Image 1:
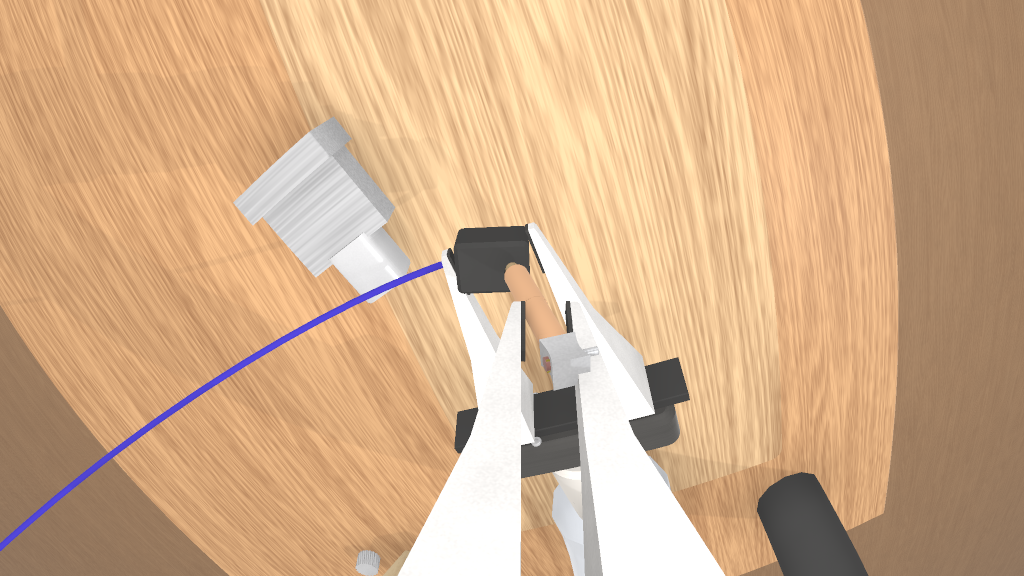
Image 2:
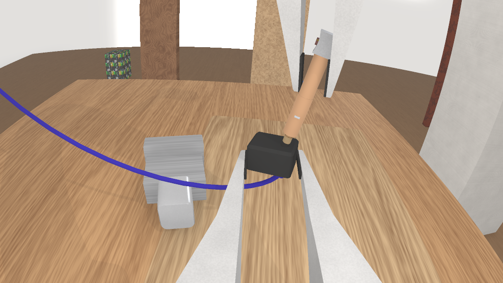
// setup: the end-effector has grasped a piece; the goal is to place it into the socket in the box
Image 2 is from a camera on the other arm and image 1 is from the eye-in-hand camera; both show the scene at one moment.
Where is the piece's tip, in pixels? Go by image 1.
x=511, y=268
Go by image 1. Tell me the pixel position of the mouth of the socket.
x=511, y=272
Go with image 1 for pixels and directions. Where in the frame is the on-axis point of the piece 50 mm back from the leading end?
x=554, y=343
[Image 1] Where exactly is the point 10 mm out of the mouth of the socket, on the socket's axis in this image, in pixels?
x=511, y=285
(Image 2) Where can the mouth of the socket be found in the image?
x=285, y=144
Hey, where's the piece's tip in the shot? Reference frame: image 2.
x=286, y=141
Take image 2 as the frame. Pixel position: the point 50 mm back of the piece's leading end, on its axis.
x=320, y=60
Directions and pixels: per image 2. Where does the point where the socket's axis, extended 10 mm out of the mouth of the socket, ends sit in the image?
x=286, y=129
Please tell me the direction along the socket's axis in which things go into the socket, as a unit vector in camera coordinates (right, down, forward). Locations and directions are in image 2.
[-0.05, 0.87, 0.48]
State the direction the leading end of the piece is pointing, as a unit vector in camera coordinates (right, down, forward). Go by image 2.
[-0.28, 0.80, 0.53]
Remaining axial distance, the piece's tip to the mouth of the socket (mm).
1 mm
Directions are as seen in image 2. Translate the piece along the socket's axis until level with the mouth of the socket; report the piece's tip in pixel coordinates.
x=286, y=143
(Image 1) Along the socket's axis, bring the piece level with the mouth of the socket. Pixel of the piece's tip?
x=511, y=266
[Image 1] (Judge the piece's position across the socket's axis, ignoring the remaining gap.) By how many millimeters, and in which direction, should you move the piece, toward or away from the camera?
2 mm away from the camera
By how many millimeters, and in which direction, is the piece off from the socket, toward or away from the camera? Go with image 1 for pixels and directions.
2 mm toward the camera
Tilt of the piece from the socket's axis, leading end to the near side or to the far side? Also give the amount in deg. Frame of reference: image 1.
far side, 1°
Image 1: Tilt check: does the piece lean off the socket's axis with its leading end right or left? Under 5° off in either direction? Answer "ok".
left
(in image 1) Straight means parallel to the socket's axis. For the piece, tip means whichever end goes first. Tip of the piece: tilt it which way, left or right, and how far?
15° to the right
